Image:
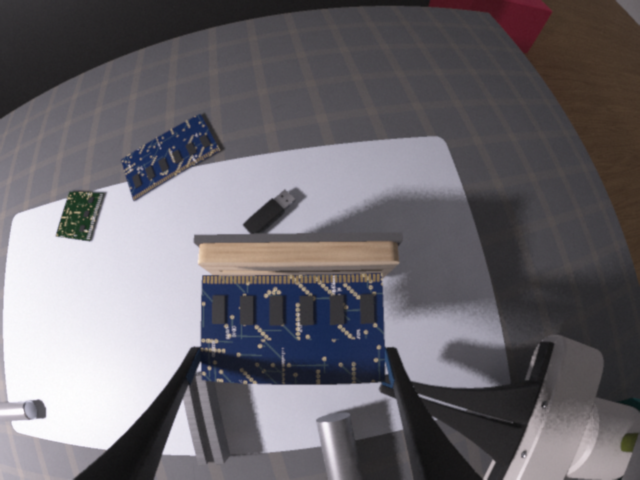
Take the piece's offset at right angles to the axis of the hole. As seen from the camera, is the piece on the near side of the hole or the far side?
near
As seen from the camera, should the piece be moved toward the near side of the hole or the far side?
far
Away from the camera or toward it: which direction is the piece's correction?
Away from the camera.
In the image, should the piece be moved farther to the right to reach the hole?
Yes
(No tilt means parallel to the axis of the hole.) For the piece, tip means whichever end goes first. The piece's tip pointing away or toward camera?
toward
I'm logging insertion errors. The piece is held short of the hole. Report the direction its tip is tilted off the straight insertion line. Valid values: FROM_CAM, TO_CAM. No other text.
TO_CAM
